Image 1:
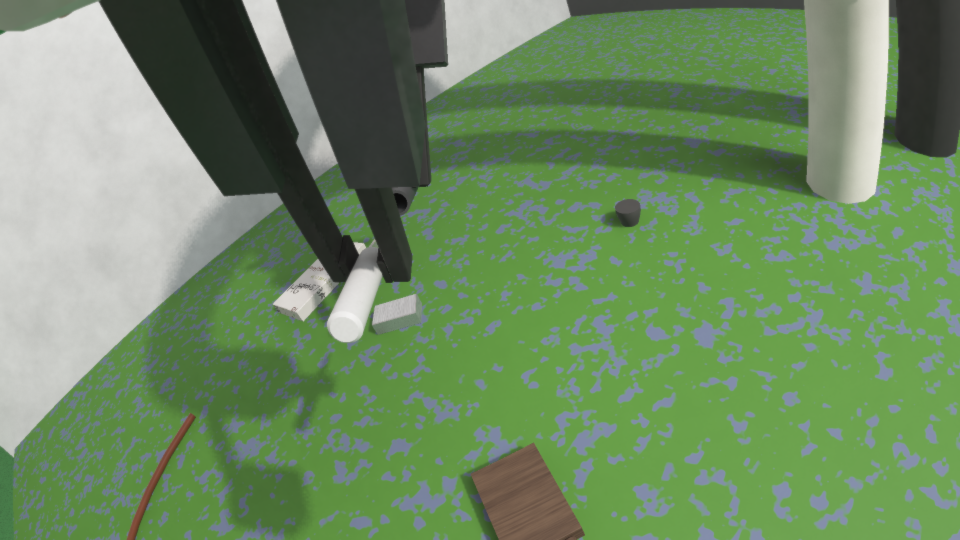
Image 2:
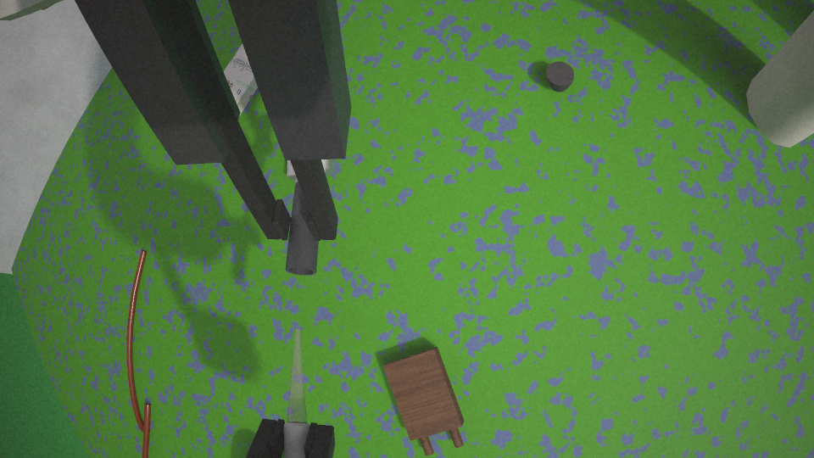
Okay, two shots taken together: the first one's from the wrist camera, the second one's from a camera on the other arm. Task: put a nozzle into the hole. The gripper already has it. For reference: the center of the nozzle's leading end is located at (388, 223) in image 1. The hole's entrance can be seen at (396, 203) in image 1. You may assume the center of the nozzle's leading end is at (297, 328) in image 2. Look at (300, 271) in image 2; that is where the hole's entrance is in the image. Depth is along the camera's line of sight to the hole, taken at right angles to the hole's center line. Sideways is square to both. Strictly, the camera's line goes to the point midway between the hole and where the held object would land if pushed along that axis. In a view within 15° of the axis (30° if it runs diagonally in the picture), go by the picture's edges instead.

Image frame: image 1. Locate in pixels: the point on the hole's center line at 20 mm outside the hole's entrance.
(388, 218)

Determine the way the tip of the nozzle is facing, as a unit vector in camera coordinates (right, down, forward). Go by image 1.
[-0.03, -0.40, 0.92]

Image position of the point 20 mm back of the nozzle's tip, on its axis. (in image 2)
(296, 382)

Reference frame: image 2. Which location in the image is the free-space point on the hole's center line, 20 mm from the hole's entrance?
(297, 323)

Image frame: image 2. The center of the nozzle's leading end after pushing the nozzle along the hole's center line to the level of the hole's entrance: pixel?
(301, 272)

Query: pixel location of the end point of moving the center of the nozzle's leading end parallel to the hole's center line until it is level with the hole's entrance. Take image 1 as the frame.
(397, 206)

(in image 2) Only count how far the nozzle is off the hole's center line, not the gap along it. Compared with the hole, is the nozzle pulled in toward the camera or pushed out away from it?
Pushed out

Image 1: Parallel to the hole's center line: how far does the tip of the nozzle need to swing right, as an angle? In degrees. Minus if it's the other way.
1
